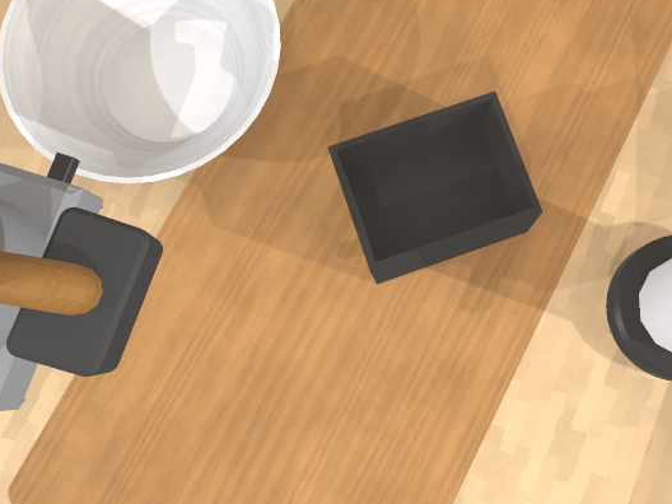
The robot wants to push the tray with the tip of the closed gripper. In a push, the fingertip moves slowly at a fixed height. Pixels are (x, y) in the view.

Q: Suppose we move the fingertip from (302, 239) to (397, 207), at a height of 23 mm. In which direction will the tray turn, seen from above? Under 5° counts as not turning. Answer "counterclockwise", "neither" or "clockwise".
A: neither
